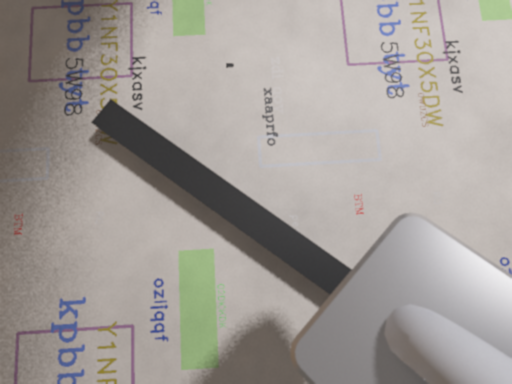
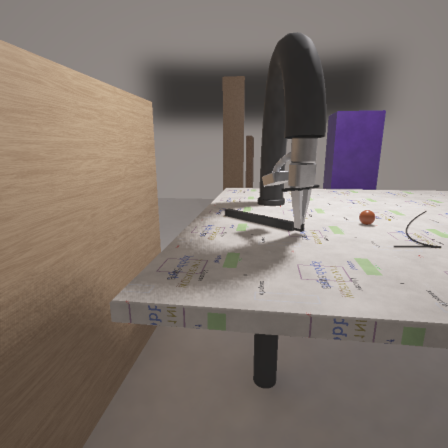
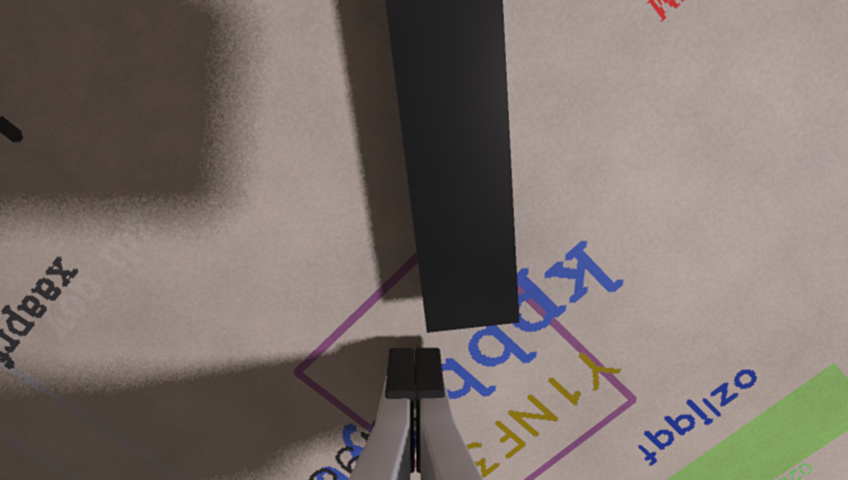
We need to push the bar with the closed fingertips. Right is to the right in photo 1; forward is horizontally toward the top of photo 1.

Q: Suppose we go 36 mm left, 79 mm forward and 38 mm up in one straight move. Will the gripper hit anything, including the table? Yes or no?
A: Yes
